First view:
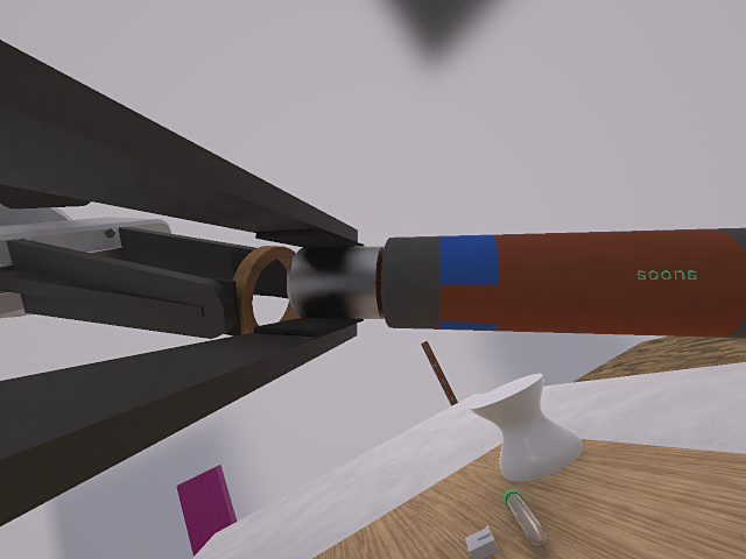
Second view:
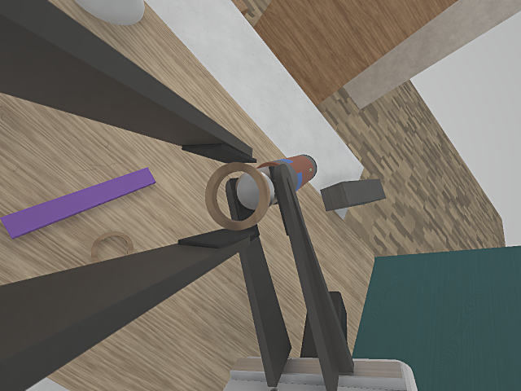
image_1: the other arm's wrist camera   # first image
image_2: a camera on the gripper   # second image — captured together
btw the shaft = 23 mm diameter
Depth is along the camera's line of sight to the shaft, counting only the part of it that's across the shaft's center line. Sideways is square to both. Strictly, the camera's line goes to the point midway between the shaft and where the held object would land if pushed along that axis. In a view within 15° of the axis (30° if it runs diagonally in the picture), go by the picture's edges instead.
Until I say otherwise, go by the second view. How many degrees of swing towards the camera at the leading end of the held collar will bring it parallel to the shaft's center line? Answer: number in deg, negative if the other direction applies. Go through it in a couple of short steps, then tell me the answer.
Leading end at (239, 196)
10 mm back along its center line: (230, 195)
If it were straight, that would be at (229, 200)
The difference has a component of 2.4 px towards the camera
At about 1.84 px/mm, that's 2.4 / 1.84 = 1.3 mm
Its back end leans asin(1.3 / 10) = 7° that way, so its leading end points away from the camera
So: +7
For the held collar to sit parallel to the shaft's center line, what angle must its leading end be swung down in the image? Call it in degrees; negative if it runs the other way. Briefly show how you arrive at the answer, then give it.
Leading end at (239, 196)
10 mm back along its center line: (230, 195)
If it were straight, that would be at (229, 200)
The difference has a component of 3.7 px up in the image
At about 2.12 px/mm, that's 3.7 / 2.12 = 1.7 mm
Its back end leans asin(1.7 / 10) = 10° that way, so its leading end points down in the image
So: -10
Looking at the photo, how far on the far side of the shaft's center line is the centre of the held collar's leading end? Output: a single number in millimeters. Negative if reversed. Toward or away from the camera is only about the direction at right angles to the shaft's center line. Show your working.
The second view: leading end at (239, 196), shaft at (252, 192)
The first view: leading end at (279, 295), shaft at (299, 282)
Let g be the gap along the axis, d the offset away from the second view's camera, and s the offset downward in the second view
s ≈ -1.2 mm
In the second view it looks 7.1 mm out along the axis: 0.43 g + 0.9 d + 0.01 s = 7.1
In the first view it looks 6.5 mm out along the axis: 0.91 g + 0.06 d + 0.41 s = 6.5
Solving: g = 7.4 mm, d = 4.4 mm
So: +4.4
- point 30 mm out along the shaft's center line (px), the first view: (219, 282)
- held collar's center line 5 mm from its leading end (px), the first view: (267, 294)
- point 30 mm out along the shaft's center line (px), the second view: (225, 205)
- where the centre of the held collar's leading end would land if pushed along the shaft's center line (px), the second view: (245, 193)
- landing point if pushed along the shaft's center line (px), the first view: (300, 296)
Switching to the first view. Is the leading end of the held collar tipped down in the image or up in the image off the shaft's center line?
down
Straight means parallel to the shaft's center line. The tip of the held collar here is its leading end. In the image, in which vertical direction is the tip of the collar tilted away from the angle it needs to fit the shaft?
Down
